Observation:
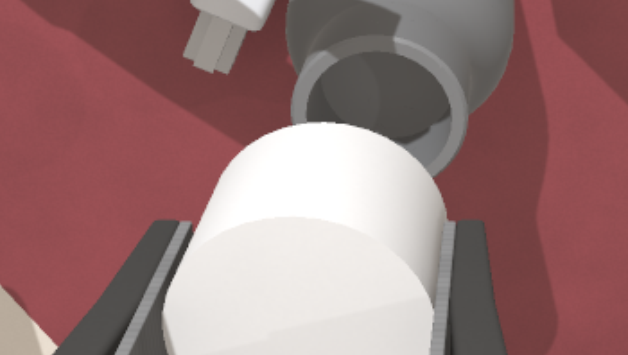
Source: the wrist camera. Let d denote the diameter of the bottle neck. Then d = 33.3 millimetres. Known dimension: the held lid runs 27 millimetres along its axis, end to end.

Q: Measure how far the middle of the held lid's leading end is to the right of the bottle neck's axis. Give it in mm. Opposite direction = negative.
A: -4
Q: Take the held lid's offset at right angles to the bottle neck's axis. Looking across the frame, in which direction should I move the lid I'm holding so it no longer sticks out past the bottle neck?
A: To the right.
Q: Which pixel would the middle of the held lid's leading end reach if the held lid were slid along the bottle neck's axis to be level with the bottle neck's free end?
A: (355, 133)
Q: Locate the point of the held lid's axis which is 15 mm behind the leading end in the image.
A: (314, 282)
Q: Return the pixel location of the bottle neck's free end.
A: (379, 117)
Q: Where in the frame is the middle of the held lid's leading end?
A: (329, 226)
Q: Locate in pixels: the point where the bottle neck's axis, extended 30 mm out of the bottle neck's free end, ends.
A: (358, 205)
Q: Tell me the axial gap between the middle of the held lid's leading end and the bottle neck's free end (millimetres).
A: 31
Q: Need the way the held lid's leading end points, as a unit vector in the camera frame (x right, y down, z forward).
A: [0.00, -0.35, 0.94]
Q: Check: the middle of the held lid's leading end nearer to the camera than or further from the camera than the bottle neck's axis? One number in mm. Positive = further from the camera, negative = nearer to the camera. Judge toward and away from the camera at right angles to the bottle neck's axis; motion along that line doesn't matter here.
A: 5
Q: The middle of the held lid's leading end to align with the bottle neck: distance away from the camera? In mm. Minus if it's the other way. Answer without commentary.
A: -5
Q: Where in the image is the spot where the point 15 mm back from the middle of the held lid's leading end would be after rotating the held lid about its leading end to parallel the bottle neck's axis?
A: (314, 282)
